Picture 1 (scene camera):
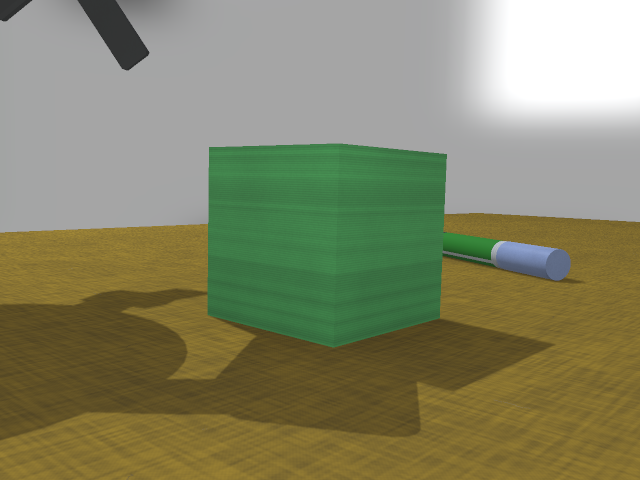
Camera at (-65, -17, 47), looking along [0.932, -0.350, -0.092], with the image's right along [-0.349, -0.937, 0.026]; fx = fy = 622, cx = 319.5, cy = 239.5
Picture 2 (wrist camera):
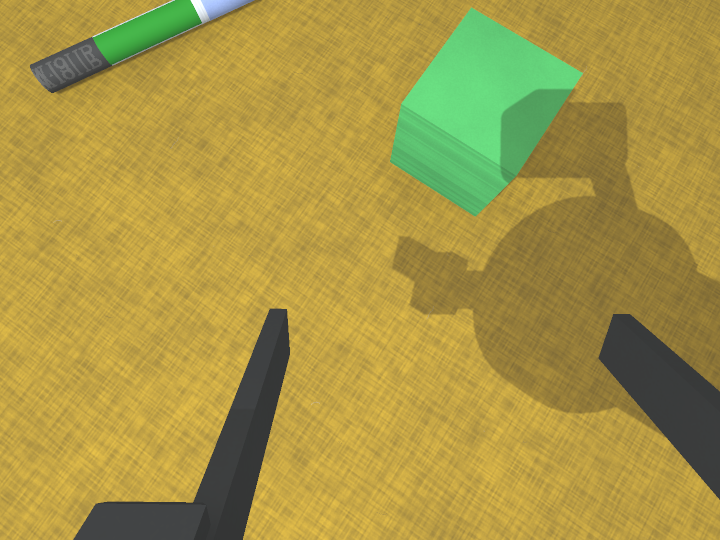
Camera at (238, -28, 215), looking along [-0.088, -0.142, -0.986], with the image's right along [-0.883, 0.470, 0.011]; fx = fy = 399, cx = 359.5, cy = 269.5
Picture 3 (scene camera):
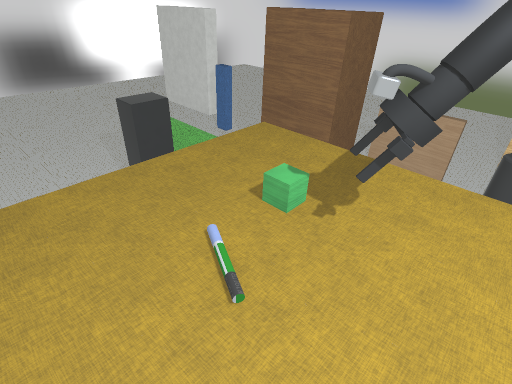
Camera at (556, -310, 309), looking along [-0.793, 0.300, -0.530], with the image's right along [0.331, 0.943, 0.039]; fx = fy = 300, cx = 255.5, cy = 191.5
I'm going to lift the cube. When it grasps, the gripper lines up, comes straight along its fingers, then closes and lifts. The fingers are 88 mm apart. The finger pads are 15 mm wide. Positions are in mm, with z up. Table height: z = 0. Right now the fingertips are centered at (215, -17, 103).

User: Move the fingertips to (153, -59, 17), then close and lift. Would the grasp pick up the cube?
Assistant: No.
